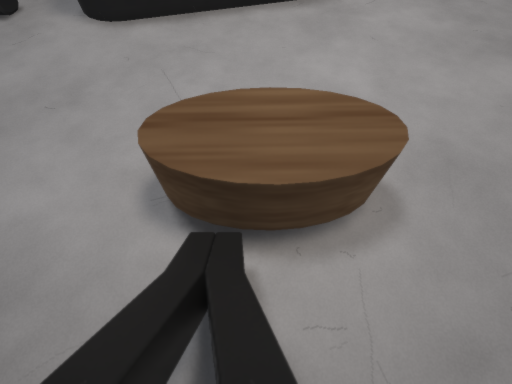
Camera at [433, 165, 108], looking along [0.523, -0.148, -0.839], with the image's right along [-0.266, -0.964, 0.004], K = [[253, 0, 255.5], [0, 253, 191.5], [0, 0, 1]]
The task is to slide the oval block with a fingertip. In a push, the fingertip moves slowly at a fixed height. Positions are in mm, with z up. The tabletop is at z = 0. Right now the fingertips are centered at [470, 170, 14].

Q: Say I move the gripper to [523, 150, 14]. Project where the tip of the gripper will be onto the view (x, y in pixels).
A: [235, 141]

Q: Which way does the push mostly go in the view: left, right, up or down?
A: up

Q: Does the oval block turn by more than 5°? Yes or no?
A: Yes

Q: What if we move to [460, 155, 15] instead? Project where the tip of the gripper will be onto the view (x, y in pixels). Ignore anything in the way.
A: [262, 264]
